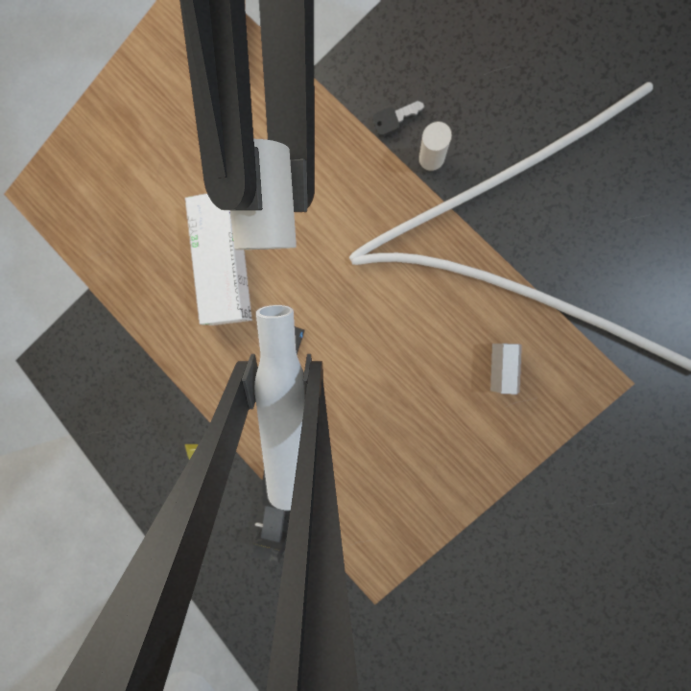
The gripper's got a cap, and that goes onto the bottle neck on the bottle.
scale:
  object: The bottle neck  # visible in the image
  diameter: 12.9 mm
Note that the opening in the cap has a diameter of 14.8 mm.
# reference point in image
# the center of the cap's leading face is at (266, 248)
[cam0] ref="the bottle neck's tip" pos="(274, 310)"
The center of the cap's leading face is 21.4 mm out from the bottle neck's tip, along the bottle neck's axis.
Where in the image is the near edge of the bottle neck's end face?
(275, 317)
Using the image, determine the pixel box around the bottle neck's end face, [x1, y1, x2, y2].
[256, 305, 293, 317]
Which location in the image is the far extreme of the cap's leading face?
(266, 249)
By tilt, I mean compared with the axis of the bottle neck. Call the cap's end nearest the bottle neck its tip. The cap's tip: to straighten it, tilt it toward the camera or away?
Away, by 11°.
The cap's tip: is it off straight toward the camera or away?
Toward, by 11°.
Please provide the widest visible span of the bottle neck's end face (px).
37 px
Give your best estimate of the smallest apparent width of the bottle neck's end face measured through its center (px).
12 px
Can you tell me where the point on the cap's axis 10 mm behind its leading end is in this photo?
(262, 216)
